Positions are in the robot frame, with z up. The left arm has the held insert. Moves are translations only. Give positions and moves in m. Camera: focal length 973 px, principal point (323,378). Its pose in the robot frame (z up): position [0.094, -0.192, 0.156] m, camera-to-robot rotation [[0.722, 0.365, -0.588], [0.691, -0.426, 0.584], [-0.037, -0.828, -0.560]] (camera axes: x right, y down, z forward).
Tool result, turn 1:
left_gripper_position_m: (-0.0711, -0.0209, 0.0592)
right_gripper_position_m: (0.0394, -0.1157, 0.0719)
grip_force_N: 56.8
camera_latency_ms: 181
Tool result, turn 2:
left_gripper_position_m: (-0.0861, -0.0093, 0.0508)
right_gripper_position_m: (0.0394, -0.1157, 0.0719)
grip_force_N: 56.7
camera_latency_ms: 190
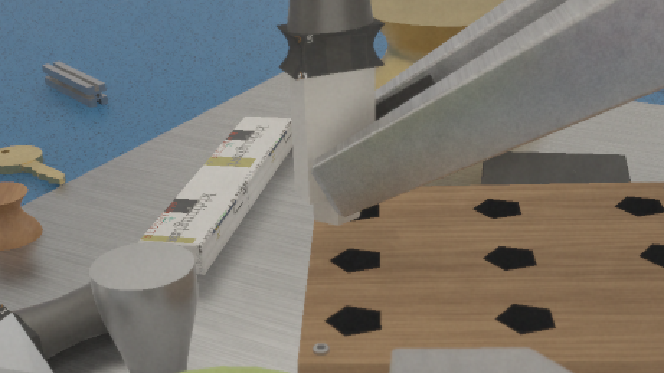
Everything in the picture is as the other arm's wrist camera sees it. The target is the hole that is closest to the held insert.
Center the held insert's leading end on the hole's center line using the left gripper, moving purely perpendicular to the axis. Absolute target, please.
(-0.0759, -0.0119, 0.0508)

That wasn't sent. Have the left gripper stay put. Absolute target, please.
(-0.0861, -0.0093, 0.0508)
